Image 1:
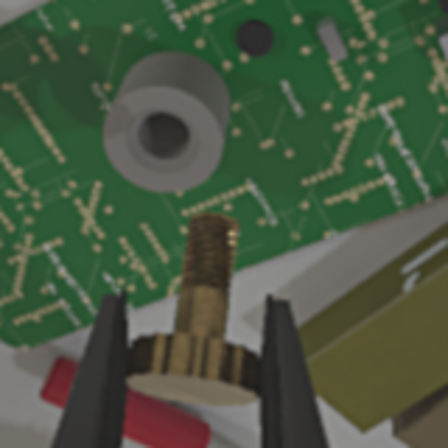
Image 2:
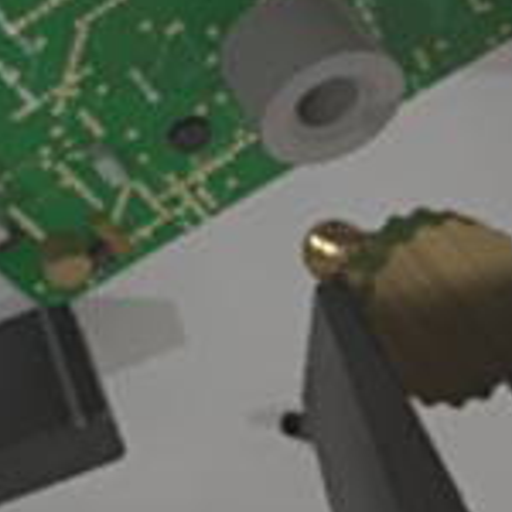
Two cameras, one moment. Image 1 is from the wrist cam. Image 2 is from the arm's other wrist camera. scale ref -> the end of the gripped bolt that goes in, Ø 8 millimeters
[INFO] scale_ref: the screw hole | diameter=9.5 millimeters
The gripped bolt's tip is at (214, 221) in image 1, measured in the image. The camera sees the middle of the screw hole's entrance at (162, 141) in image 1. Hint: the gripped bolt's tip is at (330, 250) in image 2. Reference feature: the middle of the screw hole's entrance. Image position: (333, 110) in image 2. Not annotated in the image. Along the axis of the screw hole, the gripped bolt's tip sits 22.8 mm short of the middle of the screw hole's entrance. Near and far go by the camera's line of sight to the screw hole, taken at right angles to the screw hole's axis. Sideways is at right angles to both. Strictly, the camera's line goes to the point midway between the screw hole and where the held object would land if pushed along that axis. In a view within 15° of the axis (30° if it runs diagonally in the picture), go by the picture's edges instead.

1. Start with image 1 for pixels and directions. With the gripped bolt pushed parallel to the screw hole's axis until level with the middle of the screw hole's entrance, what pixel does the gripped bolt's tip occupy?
(228, 149)

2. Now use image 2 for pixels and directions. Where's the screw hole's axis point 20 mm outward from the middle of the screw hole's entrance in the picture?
(406, 217)

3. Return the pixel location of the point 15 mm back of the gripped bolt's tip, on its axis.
(396, 284)

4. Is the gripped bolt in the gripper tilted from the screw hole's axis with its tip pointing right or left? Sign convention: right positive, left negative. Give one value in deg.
-17.1

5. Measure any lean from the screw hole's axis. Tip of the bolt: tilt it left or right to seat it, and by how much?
Right by 17.1°

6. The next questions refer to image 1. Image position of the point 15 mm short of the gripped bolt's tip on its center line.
(201, 316)

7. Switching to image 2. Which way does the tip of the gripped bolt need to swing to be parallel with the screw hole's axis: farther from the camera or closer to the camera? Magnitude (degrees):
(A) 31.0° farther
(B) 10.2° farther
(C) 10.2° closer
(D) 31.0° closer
D

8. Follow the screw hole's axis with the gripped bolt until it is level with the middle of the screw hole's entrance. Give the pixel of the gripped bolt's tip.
(254, 123)

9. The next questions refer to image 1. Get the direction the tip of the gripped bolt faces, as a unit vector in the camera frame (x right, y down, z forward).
[0.12, -0.90, 0.42]

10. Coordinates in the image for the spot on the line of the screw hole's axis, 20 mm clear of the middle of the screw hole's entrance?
(142, 201)
